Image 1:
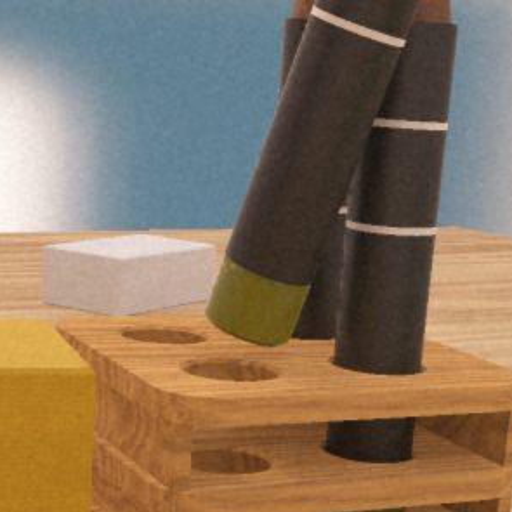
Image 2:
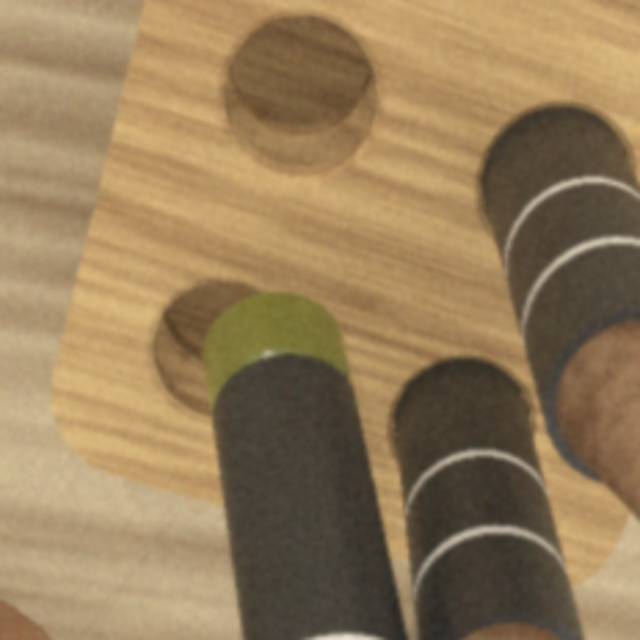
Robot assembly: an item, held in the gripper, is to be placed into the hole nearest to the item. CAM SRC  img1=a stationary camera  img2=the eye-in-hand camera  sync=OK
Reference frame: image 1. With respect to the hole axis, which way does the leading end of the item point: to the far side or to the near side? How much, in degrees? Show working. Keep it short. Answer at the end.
If it were straight, the item would be seen about 79° from end-on
It's seen about 73° from end-on
Its tail end leans 79 - 73 = 6° to the near side, so its leading end points to the far side
Answer: 6 deg to the far side
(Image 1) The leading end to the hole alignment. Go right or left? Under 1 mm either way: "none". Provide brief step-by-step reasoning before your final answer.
Leading end at [245, 329], hole at [230, 369]
Gap along the axis ≈ 6.4 mm
Pushed straight in, it lands at [242, 362]
Its miss has a component of 11.3 px right
Scale that way ≈ 5.4 px/mm
Offset = 11.3 / 5.4 = 2.1 mm
Answer: Left
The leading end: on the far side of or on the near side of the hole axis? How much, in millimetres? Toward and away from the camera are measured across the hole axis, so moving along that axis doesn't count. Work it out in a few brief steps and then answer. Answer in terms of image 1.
Image 1: leading end at [245, 329], hole at [230, 369]
Image 2: leading end at [272, 347], hole at [223, 354]
Let g be the gap along the axis, d the offset away from image 1's camera, and s the offset to the right in image 1
s ≈ 2.1 mm
In image 1 it looks 7.7 mm out along the axis: 0.98 g + 0.22 d = 7.7
In image 2 it looks -1.3 mm out along the axis: 0.36 g - 0.73 d + 0.58 s = -1.3
Solving: g = 6.4 mm, d = 6.6 mm
Answer: 6.6 mm to the far side
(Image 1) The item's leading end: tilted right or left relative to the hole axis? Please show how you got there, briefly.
Leading end at [245, 329]
50 mm back along its center line: [342, 69]
If it were straight, that would be at [266, 51]
The difference has a component of 76.3 px right
At about 5.71 px/mm, that's 76.3 / 5.71 = 13.4 mm
Its tail end leans asin(13.4 / 50) = 16° that way, so its leading end points left
Answer: Left
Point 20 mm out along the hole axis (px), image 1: [238, 260]
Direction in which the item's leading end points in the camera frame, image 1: [-0.33, 0.88, 0.35]
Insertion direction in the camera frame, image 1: [-0.07, 0.97, 0.25]
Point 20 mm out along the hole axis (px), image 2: [218, 419]
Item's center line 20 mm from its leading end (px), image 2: [292, 456]
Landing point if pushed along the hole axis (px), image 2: [273, 328]
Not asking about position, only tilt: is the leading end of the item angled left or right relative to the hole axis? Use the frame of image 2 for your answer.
Left
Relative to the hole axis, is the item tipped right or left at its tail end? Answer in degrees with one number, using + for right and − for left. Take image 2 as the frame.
8
